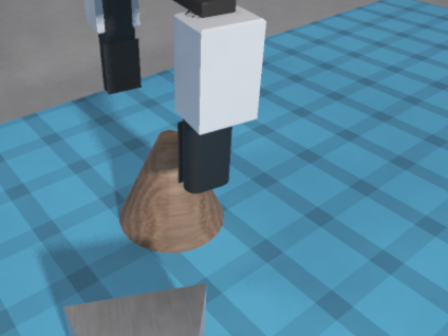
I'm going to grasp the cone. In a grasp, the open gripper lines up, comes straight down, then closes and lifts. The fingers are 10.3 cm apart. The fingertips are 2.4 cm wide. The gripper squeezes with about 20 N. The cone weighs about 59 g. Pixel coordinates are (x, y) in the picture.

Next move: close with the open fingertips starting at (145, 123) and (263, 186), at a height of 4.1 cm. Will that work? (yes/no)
no
